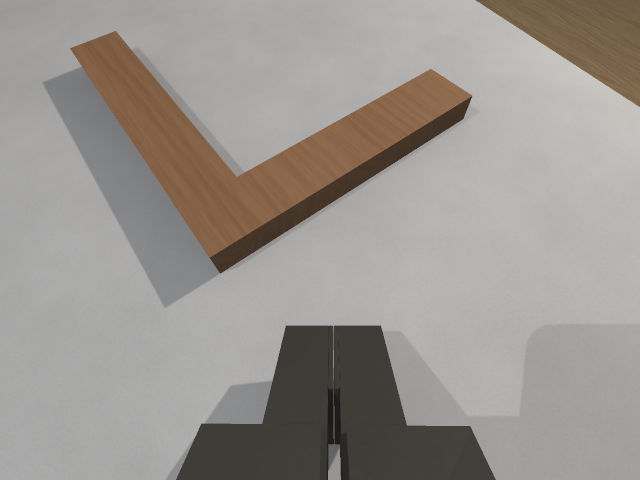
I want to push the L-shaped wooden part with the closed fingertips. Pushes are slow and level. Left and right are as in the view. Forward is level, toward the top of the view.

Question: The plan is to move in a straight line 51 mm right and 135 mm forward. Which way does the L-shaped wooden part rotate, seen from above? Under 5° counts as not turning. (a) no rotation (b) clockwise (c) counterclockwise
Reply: c

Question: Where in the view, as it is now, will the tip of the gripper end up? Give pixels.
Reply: (431, 72)

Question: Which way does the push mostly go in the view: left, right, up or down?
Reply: up
